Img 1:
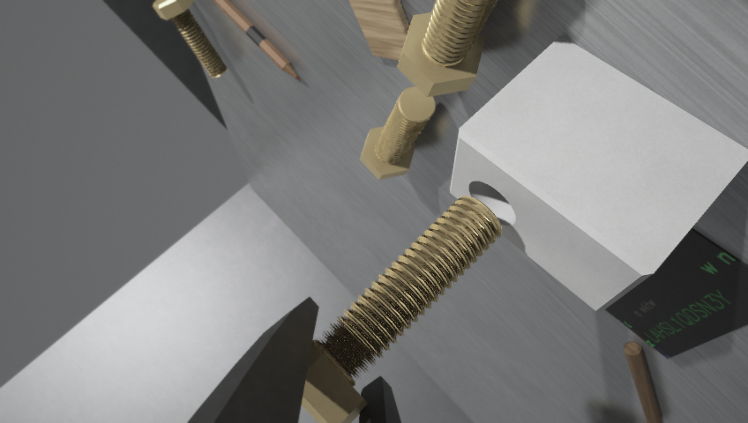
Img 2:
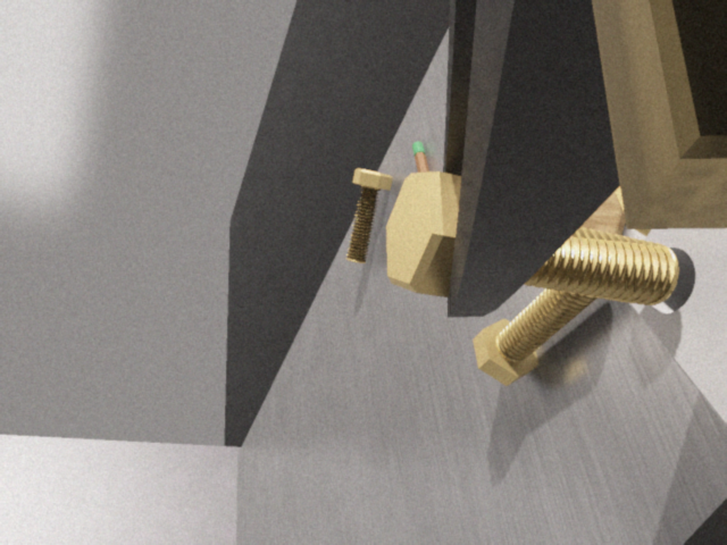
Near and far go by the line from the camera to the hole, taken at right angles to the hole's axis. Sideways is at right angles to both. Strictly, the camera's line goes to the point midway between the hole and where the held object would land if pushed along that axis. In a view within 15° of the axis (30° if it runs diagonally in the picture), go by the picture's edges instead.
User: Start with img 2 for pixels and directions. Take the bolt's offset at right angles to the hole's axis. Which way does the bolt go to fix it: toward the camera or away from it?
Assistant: Away from the camera, 1 mm.
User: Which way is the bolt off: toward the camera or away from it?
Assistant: Toward the camera, 1 mm.
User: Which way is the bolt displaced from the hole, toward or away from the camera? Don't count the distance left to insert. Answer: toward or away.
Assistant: toward
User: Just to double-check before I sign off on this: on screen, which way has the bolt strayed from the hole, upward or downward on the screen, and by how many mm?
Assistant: Upward, 1 mm
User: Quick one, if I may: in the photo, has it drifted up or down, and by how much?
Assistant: Up, 1 mm
